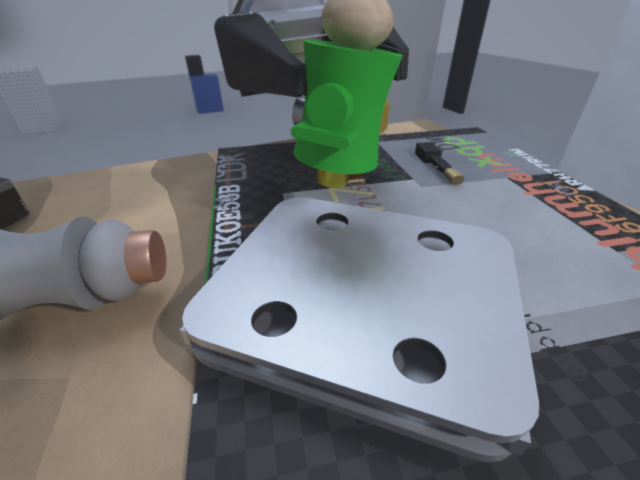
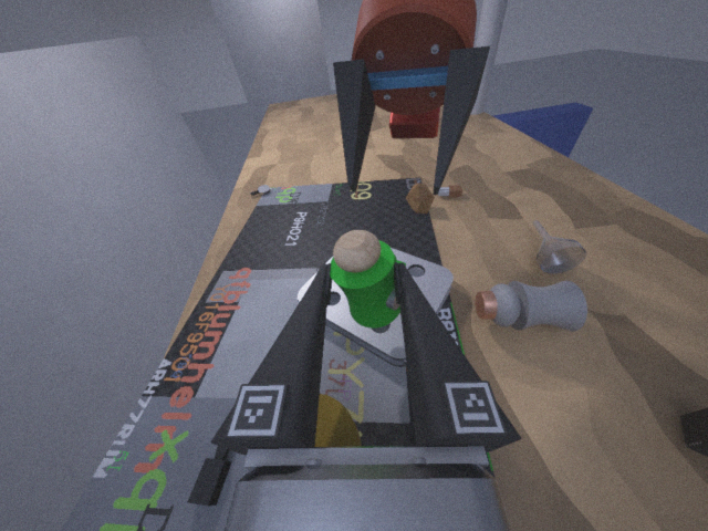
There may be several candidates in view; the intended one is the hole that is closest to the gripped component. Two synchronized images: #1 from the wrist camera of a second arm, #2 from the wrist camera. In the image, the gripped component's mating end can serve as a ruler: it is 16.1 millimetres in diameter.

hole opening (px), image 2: (380, 324)
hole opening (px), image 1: (332, 221)
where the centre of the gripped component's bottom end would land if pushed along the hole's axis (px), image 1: (331, 218)
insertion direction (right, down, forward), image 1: [0.01, 0.81, 0.59]
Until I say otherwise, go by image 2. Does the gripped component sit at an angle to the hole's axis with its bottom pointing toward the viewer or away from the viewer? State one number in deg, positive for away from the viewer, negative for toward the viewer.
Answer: 1
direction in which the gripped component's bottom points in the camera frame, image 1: [-0.13, 0.83, 0.55]
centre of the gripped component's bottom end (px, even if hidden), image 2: (378, 312)
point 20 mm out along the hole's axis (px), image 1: (332, 187)
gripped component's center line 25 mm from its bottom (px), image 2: (372, 293)
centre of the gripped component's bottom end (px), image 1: (331, 181)
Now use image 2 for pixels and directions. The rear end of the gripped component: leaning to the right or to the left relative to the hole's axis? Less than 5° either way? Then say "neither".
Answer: left
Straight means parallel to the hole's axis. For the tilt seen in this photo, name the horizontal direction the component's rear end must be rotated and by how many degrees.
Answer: Right, 8°
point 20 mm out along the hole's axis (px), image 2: (379, 311)
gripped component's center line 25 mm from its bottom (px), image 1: (339, 131)
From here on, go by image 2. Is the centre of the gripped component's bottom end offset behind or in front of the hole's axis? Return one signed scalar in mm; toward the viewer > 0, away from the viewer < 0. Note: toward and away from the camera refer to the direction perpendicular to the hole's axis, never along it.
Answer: 2
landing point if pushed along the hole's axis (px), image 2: (380, 326)
